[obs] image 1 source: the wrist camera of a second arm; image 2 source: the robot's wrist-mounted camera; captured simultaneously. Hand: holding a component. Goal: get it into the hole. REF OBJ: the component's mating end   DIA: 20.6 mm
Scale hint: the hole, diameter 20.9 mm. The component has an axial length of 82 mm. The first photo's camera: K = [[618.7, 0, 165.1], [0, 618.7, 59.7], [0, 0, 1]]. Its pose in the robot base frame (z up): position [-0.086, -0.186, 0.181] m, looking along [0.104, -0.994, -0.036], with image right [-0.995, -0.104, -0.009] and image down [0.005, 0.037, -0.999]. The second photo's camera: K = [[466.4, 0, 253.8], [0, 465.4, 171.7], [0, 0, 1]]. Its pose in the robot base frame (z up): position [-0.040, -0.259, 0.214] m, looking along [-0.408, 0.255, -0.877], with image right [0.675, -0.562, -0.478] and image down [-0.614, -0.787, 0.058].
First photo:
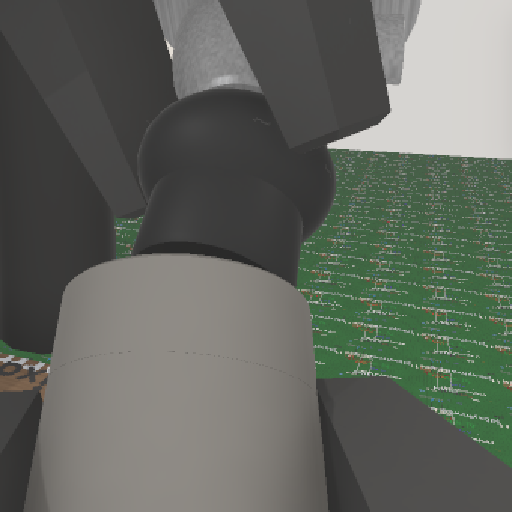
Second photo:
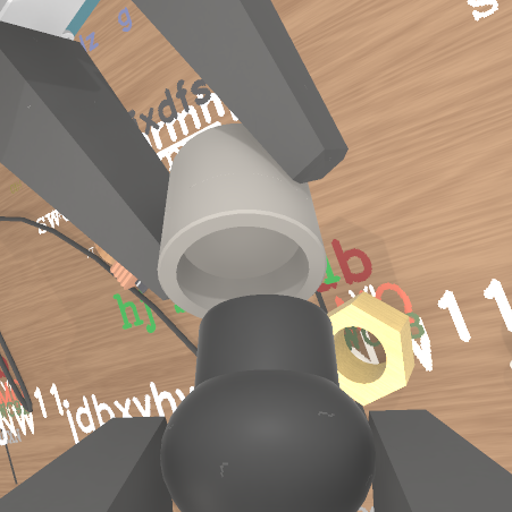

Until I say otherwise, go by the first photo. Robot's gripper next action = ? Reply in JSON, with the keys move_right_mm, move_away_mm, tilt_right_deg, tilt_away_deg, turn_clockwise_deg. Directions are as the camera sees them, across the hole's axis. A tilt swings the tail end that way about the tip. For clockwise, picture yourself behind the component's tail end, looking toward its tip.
{"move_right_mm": -2.6, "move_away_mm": -6.3, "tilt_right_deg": -11, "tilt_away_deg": -4, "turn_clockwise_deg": 0}
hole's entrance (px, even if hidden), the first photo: (185, 307)
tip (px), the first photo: (208, 288)
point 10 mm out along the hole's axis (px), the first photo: (189, 224)
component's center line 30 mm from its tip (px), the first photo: (248, 112)
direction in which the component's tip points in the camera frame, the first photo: [-0.26, 0.66, -0.71]
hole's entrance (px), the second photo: (243, 274)
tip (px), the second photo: (265, 323)
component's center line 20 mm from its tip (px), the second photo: (268, 473)
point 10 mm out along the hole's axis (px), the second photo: (246, 329)
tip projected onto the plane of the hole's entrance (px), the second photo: (263, 297)
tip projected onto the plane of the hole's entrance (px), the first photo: (207, 330)
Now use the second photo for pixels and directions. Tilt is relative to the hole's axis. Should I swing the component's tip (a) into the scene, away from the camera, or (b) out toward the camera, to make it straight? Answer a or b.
a
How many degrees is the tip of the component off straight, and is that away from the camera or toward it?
11°, toward the camera
